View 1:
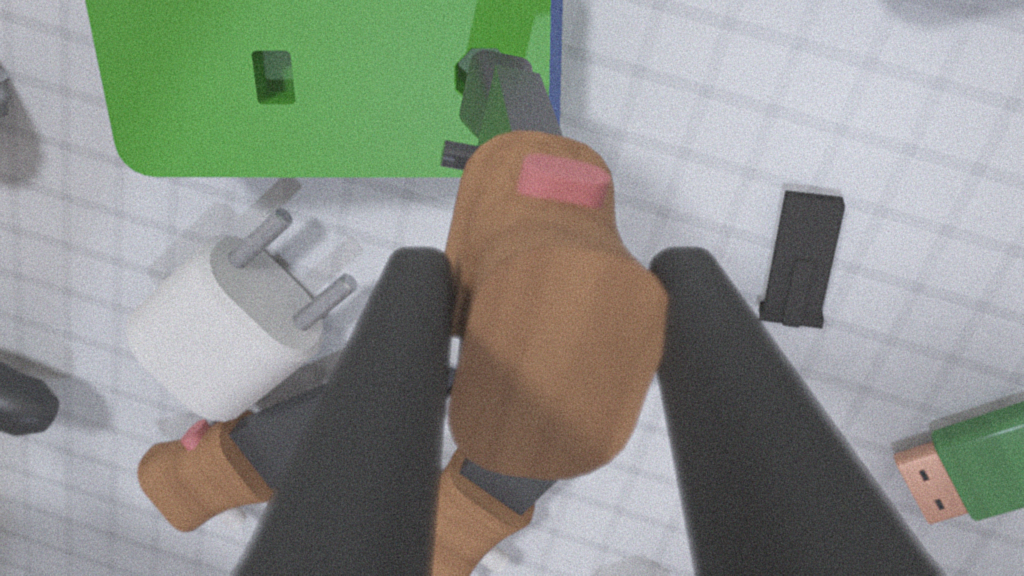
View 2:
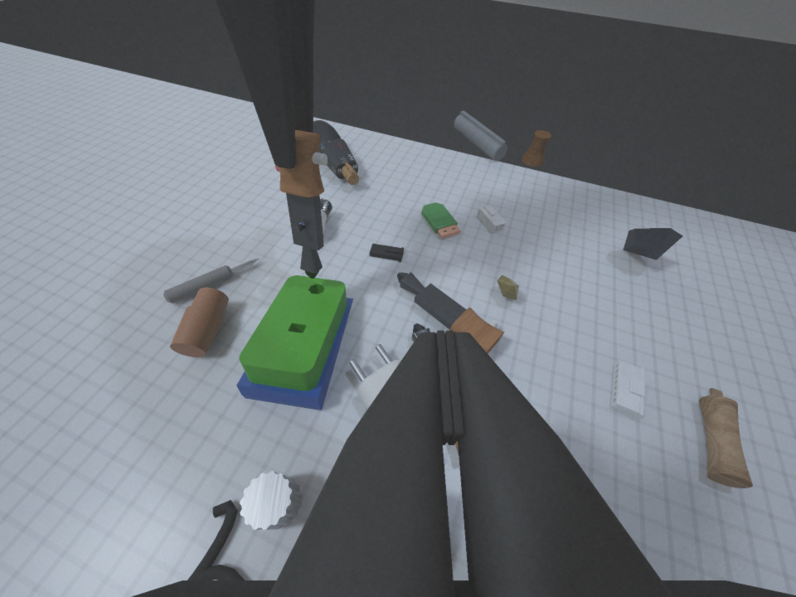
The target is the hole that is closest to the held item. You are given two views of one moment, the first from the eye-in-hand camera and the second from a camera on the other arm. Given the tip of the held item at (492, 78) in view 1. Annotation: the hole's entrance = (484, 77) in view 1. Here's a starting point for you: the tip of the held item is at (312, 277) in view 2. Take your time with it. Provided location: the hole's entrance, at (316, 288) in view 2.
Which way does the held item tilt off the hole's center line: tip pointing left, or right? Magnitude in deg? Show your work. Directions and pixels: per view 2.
Tip at (312, 277)
50 mm back along its center line: (304, 205)
If it were straight, that would be at (301, 208)
The difference has a component of 3.2 px right
At about 1.82 px/mm, that's 3.2 / 1.82 = 1.8 mm
Its rear end leans asin(1.8 / 50) = 2° that way, so its tip points left
So: left, 2 degrees
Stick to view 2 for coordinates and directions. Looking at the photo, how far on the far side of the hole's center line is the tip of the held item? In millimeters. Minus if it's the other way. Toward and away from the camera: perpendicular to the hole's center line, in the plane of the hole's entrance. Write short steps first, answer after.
View 2: tip at (312, 277), hole at (316, 288)
View 1: tip at (492, 78), hole at (484, 77)
Let g be the gap along the axis, d the offset away from view 2's camera, and s the offset to the right in view 2
s ≈ -1.6 mm
In view 2 it looks 8.2 mm out along the axis: 0.76 g + 0.65 d = 8.2
In view 1 it looks 1.3 mm across the axis (right is positive): 0.87 d + 0.5 s = 1.3
Solving: g = 8.7 mm, d = 2.4 mm
So: 2.4
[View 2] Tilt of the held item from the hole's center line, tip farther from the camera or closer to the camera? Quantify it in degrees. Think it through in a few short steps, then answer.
If it were straight, the held item would be seen about 51° from end-on
It's seen about 56° from end-on
Its rear end leans 56 - 51 = 5° farther from the camera, so its tip points closer to the camera
So: closer, 5 degrees
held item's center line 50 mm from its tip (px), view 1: (519, 201)
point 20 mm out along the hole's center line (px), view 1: (481, 115)
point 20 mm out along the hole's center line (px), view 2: (313, 265)
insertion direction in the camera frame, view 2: [-0.06, 0.73, 0.69]
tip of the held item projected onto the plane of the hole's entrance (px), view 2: (314, 286)
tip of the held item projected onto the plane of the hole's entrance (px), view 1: (493, 64)
